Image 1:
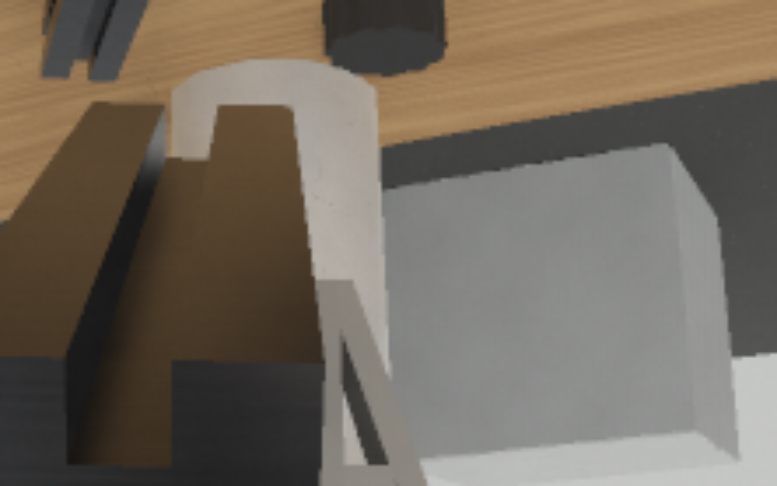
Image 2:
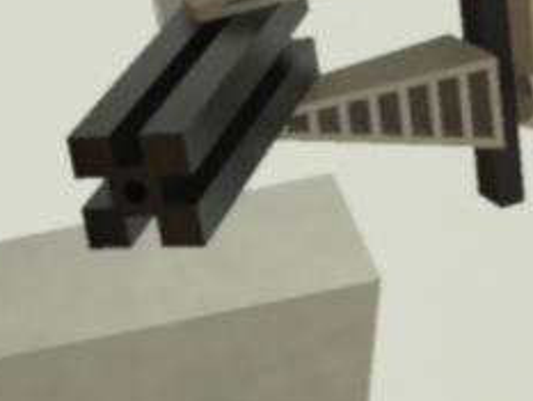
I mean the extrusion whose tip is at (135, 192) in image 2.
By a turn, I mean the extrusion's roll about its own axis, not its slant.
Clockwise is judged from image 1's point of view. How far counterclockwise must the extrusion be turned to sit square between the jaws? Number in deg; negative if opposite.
3
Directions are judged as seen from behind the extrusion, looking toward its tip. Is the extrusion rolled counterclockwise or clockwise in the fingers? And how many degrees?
Clockwise, 3 deg
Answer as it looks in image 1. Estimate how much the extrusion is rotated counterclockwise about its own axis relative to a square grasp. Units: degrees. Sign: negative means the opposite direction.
-3
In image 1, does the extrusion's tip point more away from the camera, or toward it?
Away
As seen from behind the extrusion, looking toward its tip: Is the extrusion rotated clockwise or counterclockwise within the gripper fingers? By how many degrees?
Clockwise, 3 deg
